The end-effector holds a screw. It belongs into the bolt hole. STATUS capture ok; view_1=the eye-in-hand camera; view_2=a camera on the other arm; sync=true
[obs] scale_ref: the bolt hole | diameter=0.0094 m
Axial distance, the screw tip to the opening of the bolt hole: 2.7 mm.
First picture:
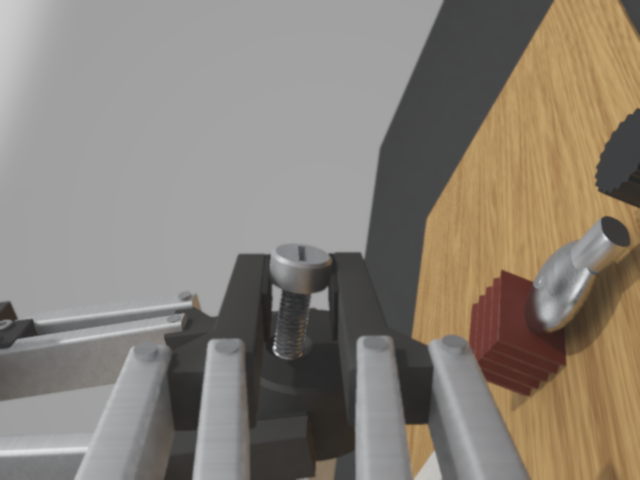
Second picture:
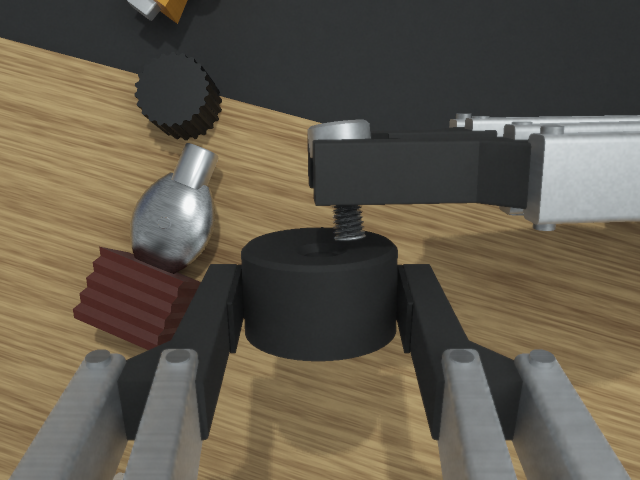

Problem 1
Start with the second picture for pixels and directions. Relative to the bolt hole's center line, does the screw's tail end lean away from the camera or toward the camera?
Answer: Away
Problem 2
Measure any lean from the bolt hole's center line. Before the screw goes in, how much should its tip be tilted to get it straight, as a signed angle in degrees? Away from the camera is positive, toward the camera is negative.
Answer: +8°
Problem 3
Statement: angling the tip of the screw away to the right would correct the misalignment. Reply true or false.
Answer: false
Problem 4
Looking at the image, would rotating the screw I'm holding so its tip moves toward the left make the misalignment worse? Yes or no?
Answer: No
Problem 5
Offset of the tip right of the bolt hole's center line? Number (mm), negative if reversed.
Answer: 7.2
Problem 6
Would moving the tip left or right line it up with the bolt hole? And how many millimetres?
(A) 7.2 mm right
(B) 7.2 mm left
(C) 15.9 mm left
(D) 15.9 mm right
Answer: B
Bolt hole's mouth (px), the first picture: [289, 345]
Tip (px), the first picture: [287, 352]
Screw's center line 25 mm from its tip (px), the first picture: [300, 265]
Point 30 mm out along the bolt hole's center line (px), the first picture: [286, 247]
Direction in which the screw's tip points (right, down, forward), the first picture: [-0.15, 0.93, 0.33]
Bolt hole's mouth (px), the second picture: [321, 249]
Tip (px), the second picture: [350, 238]
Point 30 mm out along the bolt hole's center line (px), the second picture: [319, 127]
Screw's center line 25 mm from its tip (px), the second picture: [339, 137]
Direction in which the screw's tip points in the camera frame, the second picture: [0.11, 0.99, 0.11]
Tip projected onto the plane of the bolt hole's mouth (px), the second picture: [350, 249]
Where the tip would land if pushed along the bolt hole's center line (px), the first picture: [288, 360]
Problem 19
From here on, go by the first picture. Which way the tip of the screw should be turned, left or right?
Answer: It should be turned to the right.
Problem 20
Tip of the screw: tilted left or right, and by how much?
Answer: Left by 9°
